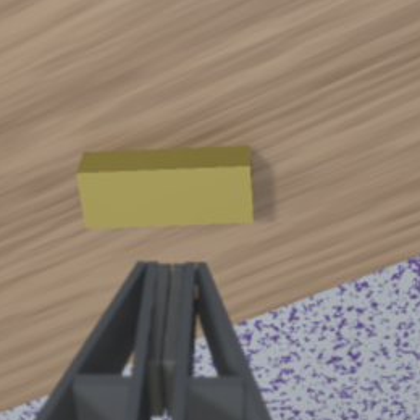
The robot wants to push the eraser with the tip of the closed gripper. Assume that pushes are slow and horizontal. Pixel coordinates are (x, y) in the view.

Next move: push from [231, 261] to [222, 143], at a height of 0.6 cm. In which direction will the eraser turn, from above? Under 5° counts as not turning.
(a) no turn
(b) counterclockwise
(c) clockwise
b
